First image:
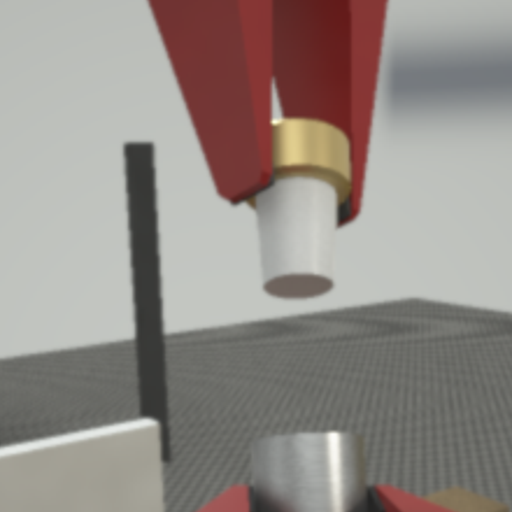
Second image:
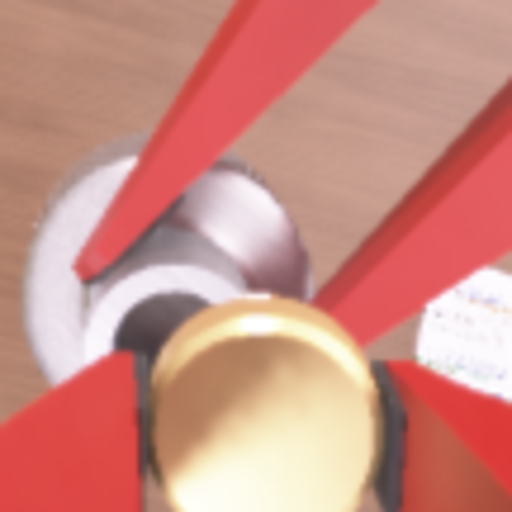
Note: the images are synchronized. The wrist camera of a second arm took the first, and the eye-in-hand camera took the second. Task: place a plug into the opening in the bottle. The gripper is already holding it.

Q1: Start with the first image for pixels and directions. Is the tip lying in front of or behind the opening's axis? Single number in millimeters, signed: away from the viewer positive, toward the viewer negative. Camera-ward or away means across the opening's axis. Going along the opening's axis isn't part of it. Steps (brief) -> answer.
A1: The first image: tip at (298, 286), opening at (307, 440)
The second image: tip at (257, 356), opening at (174, 353)
Let g be the gap along the axis, d the offset away from the first image's camera, and s the offset to the right in the first image
s ≈ -0.1 mm
In the first image it looks 27.9 mm out along the axis: 0.99 g - 0.13 d = 27.9
In the second image it looks 8.2 mm across the axis (right is positive): -0.86 d - 0.52 s = 8.2
Solving: g = 26.9 mm, d = -9.5 mm
=> -9.5
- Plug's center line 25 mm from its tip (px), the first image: (294, 160)
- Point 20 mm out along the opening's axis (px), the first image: (301, 336)
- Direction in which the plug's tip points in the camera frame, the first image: [0.01, 0.98, -0.22]
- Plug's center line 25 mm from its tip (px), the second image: (262, 426)
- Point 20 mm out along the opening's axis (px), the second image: (179, 395)
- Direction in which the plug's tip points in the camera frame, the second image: [0.08, -0.16, 0.98]
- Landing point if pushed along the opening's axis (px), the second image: (239, 304)
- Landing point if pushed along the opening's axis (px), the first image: (306, 433)
